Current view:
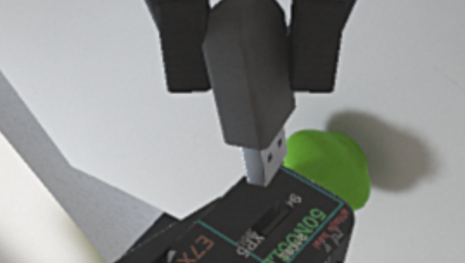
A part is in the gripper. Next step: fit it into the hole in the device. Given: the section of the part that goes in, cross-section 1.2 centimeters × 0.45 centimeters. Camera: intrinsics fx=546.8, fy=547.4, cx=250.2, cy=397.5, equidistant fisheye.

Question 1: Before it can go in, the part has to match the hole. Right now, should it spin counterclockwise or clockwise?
clockwise

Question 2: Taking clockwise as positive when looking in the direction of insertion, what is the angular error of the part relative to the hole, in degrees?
-13°

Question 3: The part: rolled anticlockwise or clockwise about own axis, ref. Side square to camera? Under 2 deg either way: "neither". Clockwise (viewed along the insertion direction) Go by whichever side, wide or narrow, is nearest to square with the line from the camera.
Clockwise

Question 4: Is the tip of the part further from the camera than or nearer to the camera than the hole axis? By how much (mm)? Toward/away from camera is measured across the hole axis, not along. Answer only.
1 mm further

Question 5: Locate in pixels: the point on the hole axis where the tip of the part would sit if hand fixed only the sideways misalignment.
x=275, y=172

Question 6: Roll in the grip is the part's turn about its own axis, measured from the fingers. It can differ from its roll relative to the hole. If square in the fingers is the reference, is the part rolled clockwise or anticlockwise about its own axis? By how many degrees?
25 deg clockwise

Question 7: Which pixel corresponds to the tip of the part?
x=268, y=168

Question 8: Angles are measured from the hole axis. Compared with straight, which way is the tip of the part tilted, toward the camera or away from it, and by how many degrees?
Toward the camera, 6°

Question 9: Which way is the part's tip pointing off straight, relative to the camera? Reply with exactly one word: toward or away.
toward

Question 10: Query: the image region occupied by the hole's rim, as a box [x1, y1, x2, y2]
[249, 199, 295, 238]

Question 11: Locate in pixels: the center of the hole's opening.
x=272, y=218

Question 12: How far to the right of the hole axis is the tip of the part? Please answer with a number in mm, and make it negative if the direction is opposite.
-2

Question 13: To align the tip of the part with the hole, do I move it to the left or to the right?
Right

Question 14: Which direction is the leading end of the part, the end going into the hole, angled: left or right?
right

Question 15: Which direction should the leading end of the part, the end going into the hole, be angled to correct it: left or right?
left

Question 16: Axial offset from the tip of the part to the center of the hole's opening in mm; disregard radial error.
17 mm

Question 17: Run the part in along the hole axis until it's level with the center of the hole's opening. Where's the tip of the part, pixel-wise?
x=266, y=214

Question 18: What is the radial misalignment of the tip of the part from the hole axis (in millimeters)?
2
